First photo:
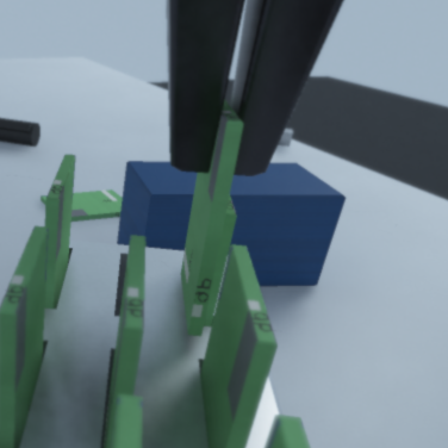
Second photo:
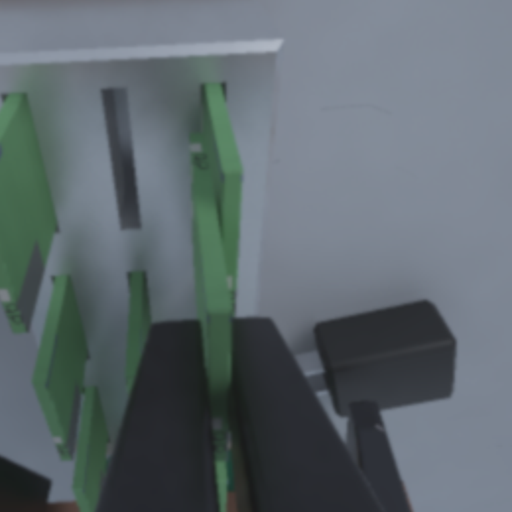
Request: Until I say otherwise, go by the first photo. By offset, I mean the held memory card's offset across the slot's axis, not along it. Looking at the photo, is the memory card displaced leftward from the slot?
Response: No
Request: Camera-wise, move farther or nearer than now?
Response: Farther
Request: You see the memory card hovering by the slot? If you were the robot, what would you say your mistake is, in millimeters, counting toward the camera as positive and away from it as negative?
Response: +5.8 mm
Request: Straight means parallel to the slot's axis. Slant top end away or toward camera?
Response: toward
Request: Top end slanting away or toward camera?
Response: away
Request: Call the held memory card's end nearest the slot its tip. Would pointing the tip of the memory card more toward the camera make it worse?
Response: Yes
